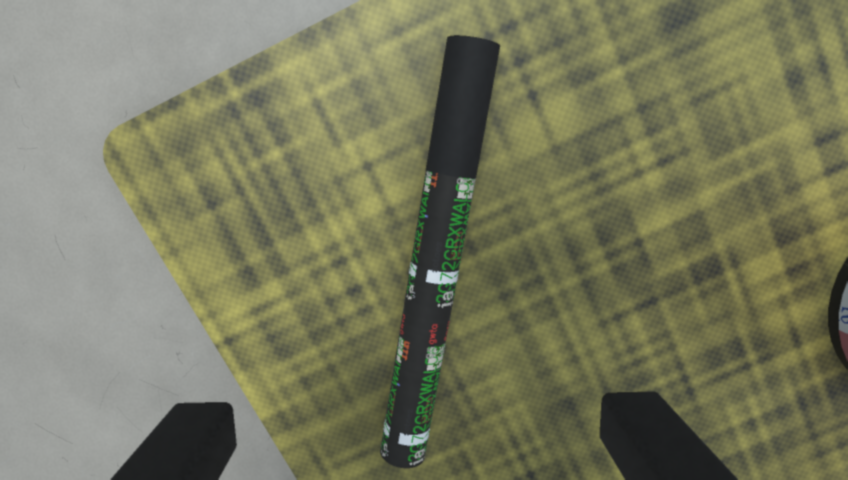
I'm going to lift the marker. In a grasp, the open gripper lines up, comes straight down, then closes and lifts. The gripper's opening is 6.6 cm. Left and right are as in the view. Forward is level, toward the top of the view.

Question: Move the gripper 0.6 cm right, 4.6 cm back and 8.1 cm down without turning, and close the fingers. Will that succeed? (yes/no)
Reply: yes

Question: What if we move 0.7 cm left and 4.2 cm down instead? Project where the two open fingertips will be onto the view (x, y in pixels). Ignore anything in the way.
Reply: (264, 334) and (516, 329)

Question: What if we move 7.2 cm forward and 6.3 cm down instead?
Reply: (293, 55) and (536, 52)

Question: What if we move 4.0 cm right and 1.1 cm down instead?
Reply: (454, 392) and (775, 384)
